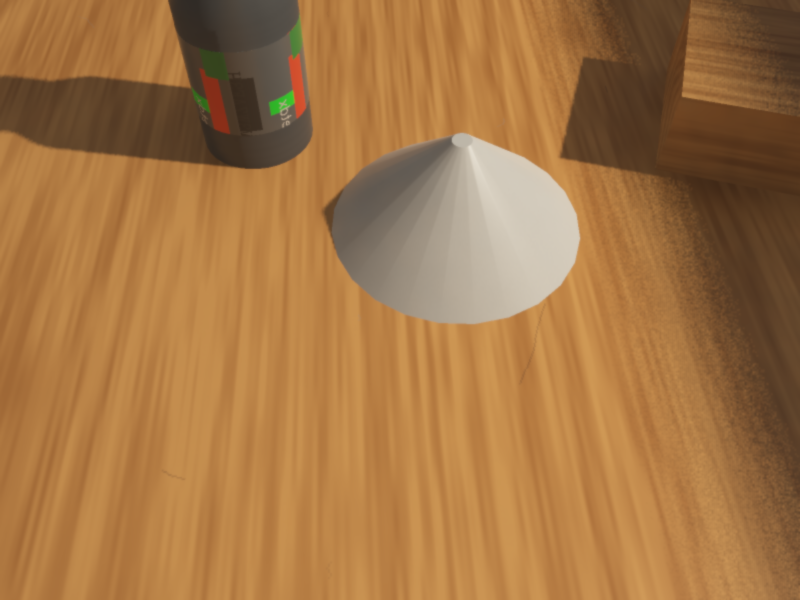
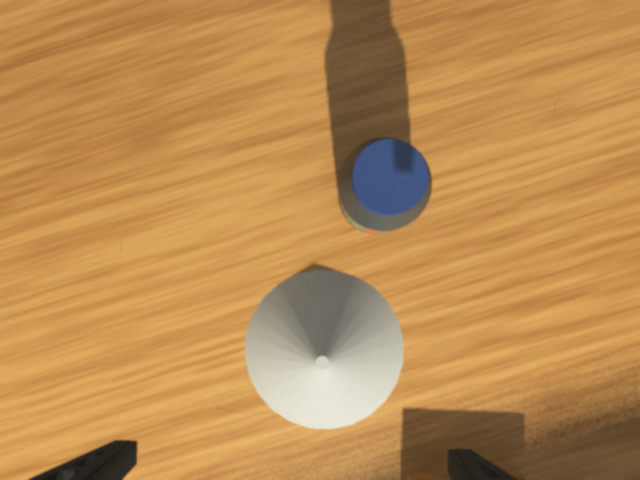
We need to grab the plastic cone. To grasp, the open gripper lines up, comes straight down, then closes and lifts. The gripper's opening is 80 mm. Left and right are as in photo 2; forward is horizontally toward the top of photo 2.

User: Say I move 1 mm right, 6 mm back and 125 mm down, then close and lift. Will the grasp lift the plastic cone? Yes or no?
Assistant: No

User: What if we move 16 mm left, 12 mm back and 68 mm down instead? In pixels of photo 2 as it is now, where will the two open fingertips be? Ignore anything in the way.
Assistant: [157, 420] and [369, 426]

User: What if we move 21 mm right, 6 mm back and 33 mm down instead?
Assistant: [239, 436] and [495, 443]

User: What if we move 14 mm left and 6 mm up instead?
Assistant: [75, 459] and [395, 468]

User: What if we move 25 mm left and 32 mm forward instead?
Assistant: [45, 327] and [351, 334]

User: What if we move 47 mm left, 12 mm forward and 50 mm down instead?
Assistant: [53, 365] and [283, 370]

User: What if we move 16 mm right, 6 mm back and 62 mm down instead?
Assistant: [237, 411] and [458, 416]

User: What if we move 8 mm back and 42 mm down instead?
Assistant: [180, 433] and [422, 439]
